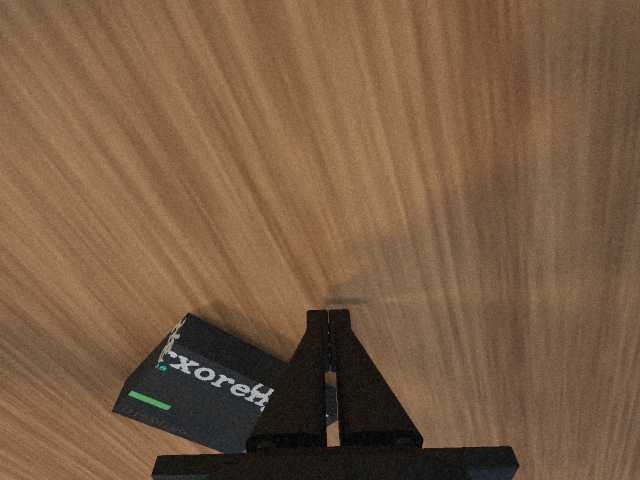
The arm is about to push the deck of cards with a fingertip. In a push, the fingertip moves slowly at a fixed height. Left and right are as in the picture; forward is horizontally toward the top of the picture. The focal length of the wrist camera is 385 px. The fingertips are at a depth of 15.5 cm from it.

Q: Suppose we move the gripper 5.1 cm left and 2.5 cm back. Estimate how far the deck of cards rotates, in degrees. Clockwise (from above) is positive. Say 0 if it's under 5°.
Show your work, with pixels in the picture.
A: The push goes from [328, 317] to [210, 359].
In the picture, it goes mostly left.
The center of mass is at [230, 399].
The push's line passes above the center of mass.
Pushing left, above the center of mass, turns it counterclockwise.
Answer: -21
